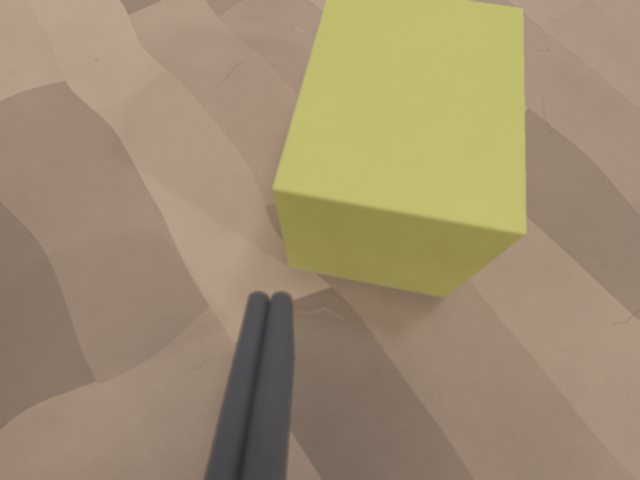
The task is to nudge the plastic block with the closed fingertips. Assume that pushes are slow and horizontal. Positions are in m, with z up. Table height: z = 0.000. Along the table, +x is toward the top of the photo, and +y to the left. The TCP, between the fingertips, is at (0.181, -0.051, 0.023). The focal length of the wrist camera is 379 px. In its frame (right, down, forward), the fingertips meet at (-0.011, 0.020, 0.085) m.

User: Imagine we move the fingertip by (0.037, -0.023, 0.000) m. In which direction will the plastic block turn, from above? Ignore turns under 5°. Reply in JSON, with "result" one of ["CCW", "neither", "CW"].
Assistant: {"result": "neither"}
